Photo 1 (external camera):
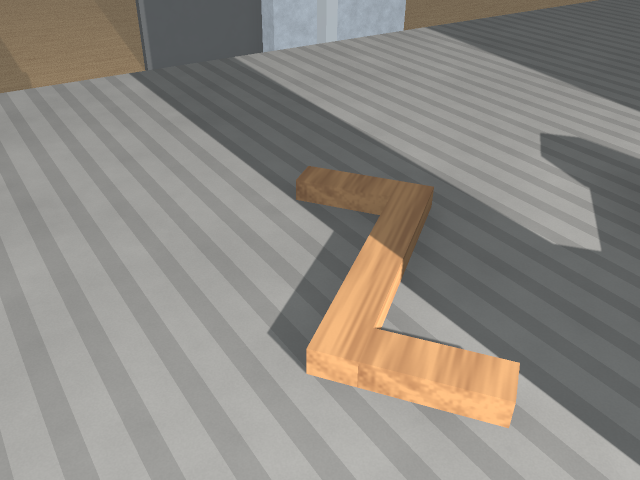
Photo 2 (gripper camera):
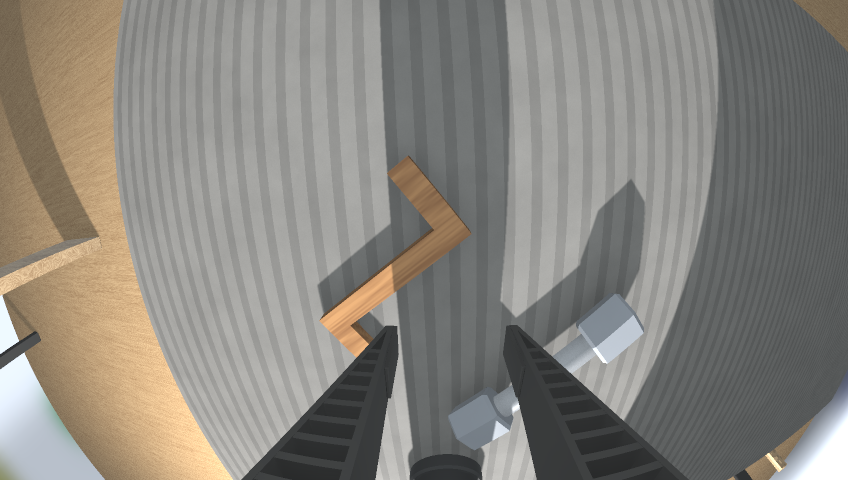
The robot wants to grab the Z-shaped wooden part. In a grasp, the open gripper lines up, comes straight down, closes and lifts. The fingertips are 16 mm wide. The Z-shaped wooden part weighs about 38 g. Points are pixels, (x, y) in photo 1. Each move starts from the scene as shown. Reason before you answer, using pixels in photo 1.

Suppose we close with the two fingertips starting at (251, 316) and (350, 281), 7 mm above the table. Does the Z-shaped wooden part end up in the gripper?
Way in: a finger hits the Z-shaped wooden part at (361, 281).
Answer: No.

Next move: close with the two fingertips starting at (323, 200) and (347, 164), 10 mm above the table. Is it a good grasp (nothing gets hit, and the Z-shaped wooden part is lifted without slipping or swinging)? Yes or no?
Way in: clear.
The fingers overlap it by 3 mm from their tips.
Width at the pads: 19 mm
Once gripped, the pads press on it head-on.
Weight: about 38 g
Center of mass: (382, 262), 77 mm horizontally from the middle of where it's gripped
The pads can hold that.
Answer: Yes

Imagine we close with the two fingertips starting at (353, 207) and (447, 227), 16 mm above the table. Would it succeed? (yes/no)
Way in: clear.
Between the pads: nothing. They close 3 mm short of it.
Answer: no

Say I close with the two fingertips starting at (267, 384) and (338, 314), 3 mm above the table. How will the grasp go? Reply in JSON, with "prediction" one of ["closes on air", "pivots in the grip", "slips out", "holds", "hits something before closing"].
Way in: a finger hits the Z-shaped wooden part at (355, 302).
Answer: {"prediction": "hits something before closing"}
